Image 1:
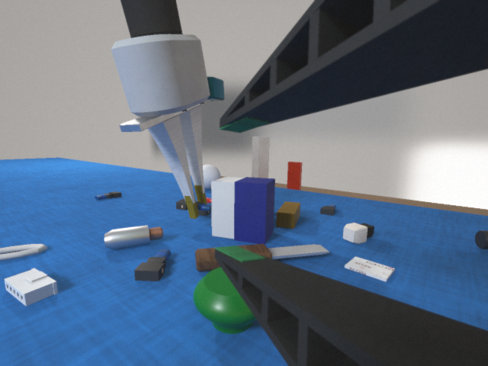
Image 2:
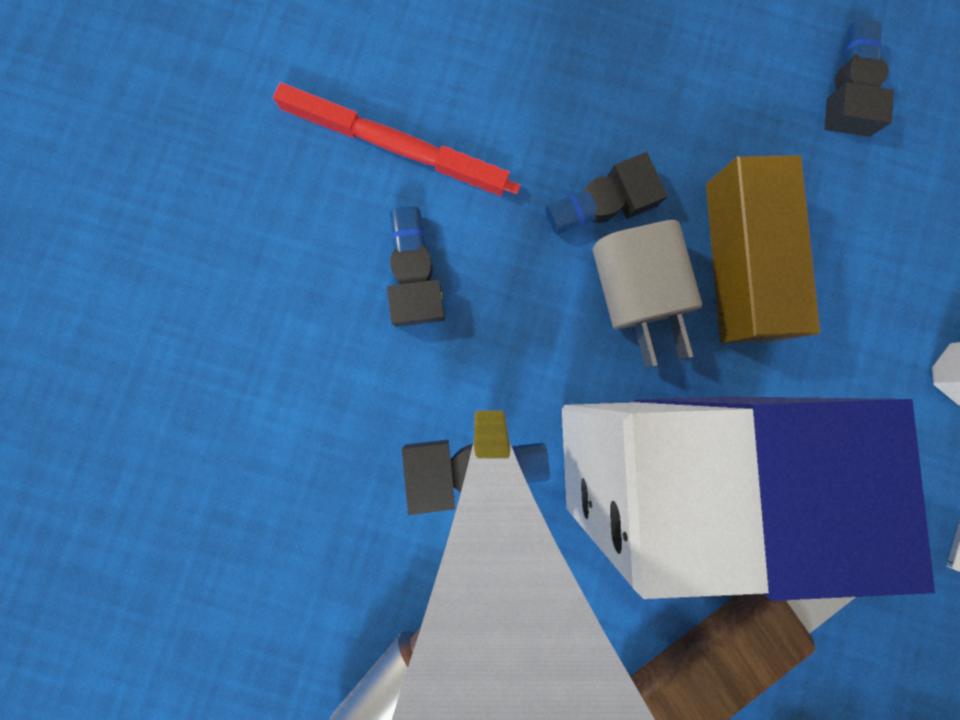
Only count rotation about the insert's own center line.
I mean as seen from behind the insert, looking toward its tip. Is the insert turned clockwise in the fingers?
No
